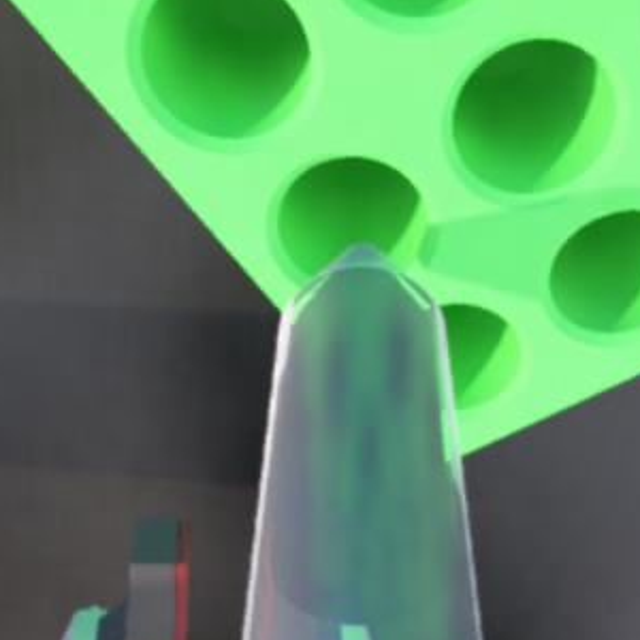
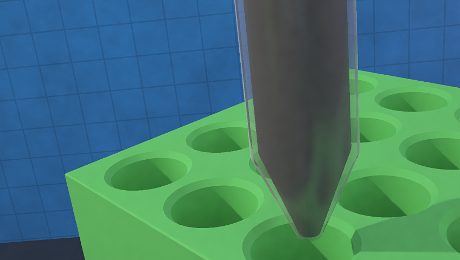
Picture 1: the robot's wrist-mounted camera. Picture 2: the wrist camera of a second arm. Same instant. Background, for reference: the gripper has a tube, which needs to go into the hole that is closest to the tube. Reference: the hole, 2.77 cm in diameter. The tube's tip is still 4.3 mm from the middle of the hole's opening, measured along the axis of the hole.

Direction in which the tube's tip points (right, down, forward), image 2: [0.11, 0.92, 0.37]
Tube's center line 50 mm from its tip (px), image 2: [297, 46]
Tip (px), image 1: [362, 258]
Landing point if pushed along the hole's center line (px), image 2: [310, 248]
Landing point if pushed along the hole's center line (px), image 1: [362, 246]
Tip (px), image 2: [309, 234]
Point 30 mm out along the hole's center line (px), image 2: [293, 140]
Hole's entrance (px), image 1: [352, 231]
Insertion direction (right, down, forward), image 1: [0.00, -0.63, 0.78]

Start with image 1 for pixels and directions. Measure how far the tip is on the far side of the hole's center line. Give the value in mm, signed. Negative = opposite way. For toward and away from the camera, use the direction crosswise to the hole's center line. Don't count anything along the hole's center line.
3.1

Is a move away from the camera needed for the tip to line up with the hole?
No
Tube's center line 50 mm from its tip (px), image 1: [362, 449]
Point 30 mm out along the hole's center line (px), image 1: [351, 328]
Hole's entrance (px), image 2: [301, 242]
